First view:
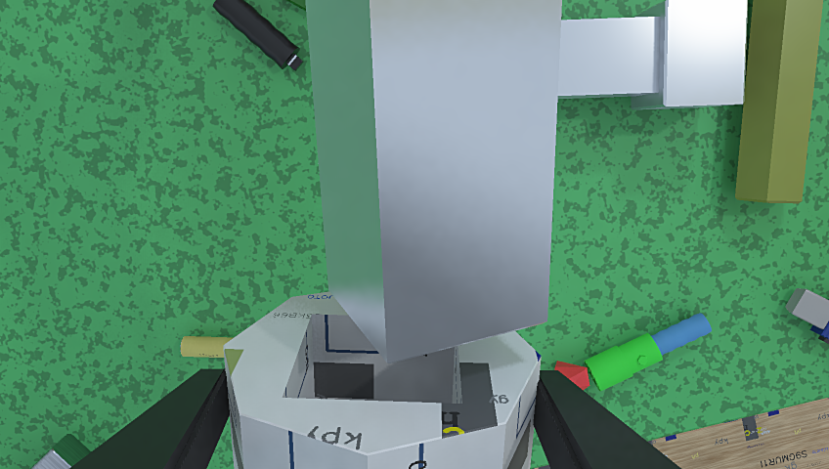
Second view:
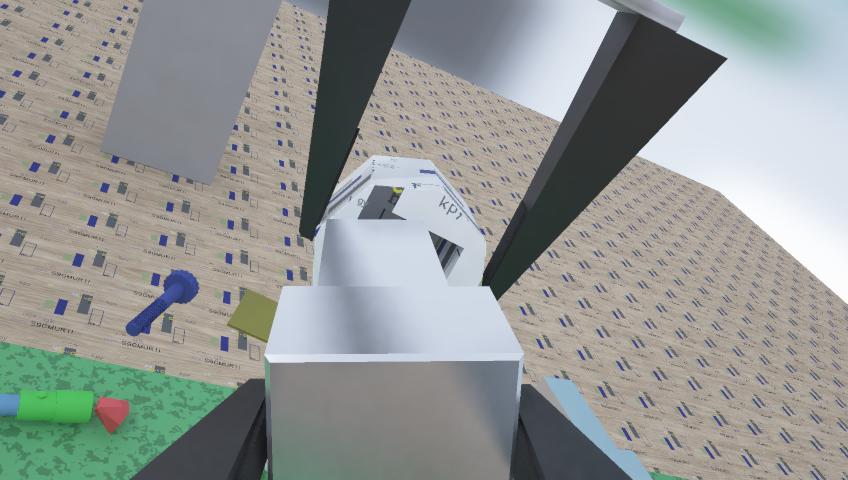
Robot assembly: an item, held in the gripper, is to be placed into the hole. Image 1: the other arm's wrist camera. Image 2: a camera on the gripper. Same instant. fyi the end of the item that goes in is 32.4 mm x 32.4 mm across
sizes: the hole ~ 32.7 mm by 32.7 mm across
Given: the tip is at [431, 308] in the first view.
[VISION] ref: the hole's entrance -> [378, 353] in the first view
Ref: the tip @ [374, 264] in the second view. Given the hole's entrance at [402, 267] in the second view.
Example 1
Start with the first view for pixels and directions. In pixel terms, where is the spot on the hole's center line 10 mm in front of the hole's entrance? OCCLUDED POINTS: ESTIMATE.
[378, 309]
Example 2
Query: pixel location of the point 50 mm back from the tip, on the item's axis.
[426, 48]
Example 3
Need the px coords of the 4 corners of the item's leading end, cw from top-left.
[333, 293], [463, 266], [542, 323], [389, 363]
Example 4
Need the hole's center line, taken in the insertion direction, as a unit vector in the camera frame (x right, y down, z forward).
[-0.02, 0.94, 0.35]
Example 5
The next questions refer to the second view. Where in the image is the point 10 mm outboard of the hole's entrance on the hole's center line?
[402, 276]
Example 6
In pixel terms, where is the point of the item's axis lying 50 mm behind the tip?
[380, 324]
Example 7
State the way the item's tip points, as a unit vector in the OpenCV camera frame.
[-0.09, -0.29, 0.95]
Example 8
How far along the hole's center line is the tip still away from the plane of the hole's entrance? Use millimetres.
10.5 mm
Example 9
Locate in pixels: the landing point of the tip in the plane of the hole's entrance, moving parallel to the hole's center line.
[375, 255]
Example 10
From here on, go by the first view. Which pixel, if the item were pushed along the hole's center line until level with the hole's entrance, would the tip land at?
[430, 354]
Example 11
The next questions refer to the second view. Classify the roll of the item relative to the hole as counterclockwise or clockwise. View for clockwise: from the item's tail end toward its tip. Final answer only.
counterclockwise
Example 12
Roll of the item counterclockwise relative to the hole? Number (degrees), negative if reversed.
+26
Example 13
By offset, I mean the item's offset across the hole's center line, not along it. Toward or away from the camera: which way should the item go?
Away from the camera
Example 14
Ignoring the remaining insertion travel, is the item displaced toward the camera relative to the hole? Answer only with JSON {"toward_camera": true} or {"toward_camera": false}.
{"toward_camera": true}
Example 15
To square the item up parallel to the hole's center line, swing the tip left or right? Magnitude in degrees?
right, 2°
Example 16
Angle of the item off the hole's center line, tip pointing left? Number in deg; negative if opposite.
+2
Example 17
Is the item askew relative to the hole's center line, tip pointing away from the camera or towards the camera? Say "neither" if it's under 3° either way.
neither
